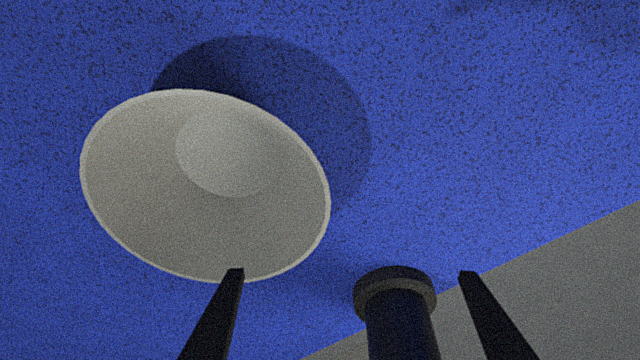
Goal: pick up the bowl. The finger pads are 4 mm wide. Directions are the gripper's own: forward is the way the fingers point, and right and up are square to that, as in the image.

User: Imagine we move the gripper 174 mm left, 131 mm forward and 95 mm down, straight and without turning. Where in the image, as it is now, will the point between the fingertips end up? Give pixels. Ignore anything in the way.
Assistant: [102, 216]

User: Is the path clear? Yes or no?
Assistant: Yes

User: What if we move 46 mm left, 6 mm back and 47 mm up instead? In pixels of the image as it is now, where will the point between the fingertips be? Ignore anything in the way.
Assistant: [162, 154]

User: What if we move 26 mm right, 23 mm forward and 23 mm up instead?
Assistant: [430, 172]
